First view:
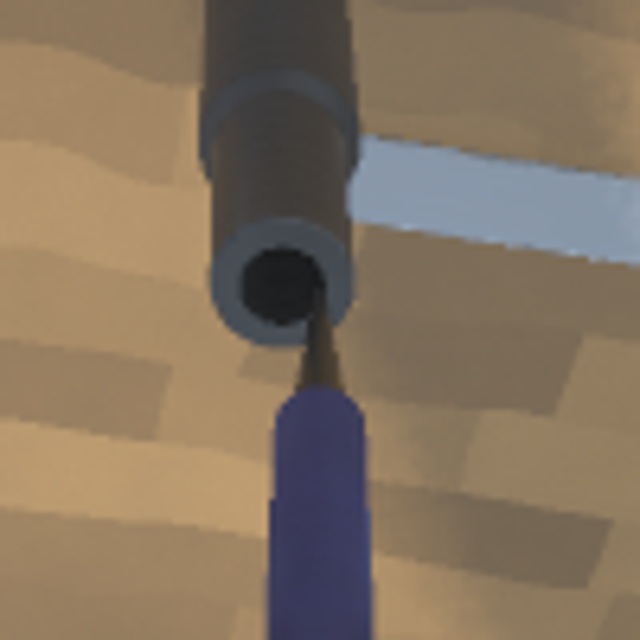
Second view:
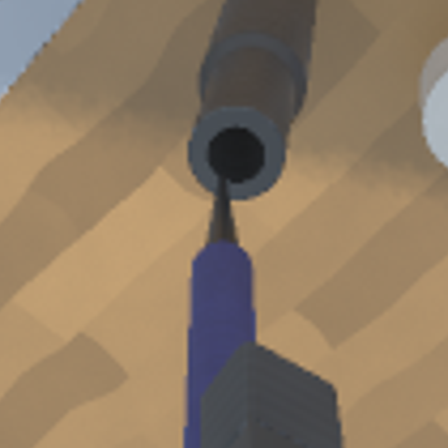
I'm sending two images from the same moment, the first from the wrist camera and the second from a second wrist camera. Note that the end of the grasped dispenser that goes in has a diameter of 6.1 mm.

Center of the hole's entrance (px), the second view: [236, 155]
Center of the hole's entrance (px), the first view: [282, 286]
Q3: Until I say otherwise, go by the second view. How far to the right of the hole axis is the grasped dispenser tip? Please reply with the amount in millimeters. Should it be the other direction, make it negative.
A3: -1.3
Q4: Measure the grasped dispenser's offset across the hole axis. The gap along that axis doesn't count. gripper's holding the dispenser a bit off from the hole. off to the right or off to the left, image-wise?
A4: to the left
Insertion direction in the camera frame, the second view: [0.10, -0.57, 0.82]
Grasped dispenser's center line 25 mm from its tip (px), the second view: [222, 248]
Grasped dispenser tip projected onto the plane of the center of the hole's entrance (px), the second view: [222, 175]
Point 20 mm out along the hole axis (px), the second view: [224, 204]
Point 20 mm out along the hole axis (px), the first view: [284, 385]
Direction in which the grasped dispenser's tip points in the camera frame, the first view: [0.00, -0.60, 0.80]
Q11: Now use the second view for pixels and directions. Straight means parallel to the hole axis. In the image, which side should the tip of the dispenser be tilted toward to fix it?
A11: Right
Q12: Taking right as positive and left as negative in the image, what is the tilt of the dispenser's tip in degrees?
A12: -6°
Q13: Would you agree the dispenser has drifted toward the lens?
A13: No
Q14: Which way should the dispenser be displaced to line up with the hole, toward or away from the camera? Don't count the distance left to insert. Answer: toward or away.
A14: toward
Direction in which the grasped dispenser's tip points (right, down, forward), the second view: [0.00, -0.60, 0.80]
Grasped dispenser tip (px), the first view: [319, 292]
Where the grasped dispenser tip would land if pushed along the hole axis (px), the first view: [319, 286]
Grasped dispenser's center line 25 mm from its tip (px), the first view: [319, 397]
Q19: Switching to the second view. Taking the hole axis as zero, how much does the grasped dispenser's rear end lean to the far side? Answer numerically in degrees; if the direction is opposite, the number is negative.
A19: 1
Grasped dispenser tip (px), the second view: [222, 178]
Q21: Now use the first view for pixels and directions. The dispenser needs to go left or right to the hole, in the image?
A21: Left
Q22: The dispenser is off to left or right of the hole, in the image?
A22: Right
